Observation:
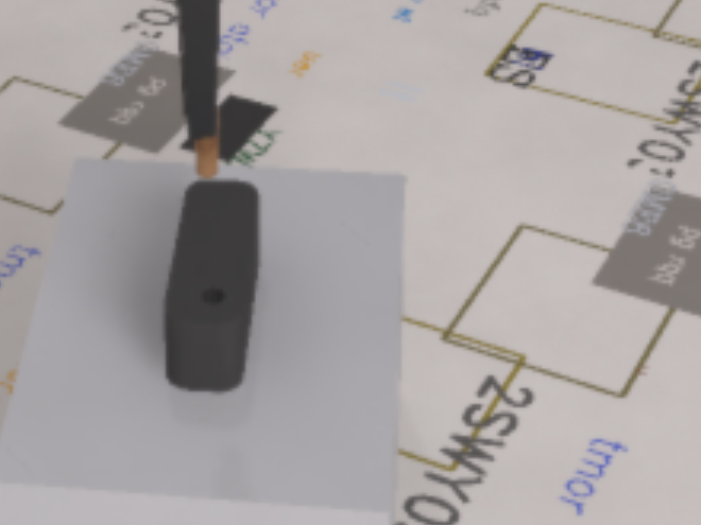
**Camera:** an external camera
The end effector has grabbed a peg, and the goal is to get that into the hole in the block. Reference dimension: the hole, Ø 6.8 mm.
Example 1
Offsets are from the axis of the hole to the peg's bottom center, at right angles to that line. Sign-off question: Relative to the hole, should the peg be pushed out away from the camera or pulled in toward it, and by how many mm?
In toward the camera, 3.4 mm
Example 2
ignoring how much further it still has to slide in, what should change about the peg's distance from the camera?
make it closer
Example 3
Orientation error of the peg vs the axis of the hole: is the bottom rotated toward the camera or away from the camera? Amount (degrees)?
Can't tell exactly from this view: somewhere between 2° toward and 31° away. I'd look again from closer, or from another side.
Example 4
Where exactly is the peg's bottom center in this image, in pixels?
[206, 172]
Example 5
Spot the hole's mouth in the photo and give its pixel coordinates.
[212, 296]
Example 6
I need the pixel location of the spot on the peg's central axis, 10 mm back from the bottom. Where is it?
[206, 143]
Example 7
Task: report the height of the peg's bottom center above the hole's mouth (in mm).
39.8 mm
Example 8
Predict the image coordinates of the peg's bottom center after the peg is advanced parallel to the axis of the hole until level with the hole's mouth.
[209, 288]
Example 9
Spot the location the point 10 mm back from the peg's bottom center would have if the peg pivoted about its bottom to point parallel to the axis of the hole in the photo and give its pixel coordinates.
[206, 142]
